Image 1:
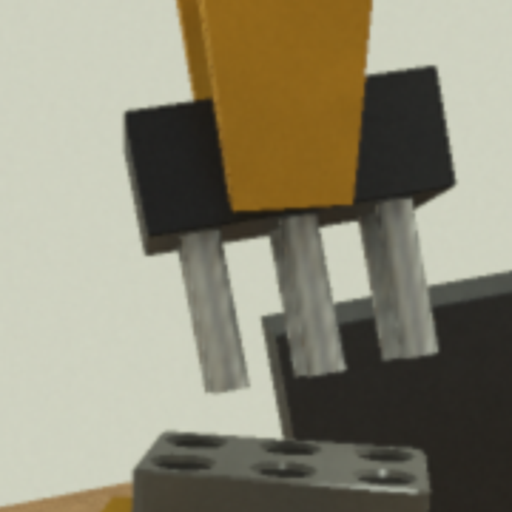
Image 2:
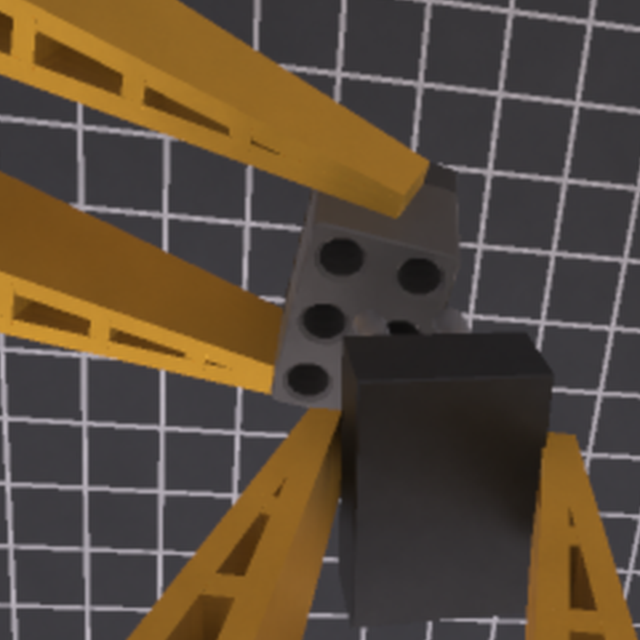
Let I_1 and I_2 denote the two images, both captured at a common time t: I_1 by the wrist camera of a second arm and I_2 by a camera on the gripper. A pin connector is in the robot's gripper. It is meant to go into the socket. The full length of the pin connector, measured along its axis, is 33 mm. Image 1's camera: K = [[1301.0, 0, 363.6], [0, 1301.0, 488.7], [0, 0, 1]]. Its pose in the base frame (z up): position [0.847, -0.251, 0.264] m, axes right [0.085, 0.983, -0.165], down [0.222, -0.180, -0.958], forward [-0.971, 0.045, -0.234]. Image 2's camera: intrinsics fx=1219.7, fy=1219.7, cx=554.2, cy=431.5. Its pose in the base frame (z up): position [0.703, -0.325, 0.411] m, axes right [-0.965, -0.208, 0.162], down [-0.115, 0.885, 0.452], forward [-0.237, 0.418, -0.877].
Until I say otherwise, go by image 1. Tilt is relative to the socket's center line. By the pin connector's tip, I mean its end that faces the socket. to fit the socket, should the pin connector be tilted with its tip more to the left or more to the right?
left
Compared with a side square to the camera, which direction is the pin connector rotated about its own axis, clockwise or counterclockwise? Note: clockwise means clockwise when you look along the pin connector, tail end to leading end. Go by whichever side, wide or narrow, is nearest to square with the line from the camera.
Counterclockwise
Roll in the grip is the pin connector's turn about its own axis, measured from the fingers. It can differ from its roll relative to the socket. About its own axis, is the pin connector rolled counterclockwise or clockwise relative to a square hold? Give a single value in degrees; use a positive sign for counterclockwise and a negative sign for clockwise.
1
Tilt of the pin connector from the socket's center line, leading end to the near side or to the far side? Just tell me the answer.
Near side
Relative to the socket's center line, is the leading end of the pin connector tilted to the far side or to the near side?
Near side
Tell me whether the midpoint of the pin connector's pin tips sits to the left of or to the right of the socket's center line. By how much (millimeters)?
3 mm right
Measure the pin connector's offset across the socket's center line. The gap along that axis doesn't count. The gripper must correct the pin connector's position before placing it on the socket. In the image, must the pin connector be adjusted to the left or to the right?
To the left
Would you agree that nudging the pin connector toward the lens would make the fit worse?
No
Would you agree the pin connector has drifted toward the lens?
No
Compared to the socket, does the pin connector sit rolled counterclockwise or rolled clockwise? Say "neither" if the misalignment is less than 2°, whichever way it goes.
Counterclockwise
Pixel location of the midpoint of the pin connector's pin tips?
(319, 373)
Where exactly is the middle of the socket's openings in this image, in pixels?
(287, 458)
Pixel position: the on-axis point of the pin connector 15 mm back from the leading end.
(297, 256)
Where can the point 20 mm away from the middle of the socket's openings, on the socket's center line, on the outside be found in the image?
(297, 296)
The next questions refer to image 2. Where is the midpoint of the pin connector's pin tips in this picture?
(405, 395)
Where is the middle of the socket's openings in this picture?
(362, 332)
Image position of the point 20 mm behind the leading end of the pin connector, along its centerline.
(430, 457)
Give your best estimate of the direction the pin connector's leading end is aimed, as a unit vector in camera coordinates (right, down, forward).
[-0.28, -0.46, 0.84]
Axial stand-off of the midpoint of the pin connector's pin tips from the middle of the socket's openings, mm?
10 mm
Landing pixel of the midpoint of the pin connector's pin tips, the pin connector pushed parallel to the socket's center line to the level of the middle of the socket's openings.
(406, 358)
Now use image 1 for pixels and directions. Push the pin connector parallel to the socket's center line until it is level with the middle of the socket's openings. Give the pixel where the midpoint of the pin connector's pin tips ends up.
(314, 446)
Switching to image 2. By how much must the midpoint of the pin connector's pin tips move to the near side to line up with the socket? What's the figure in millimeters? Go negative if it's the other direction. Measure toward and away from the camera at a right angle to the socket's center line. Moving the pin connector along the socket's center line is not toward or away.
5
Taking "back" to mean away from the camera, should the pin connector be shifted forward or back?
forward
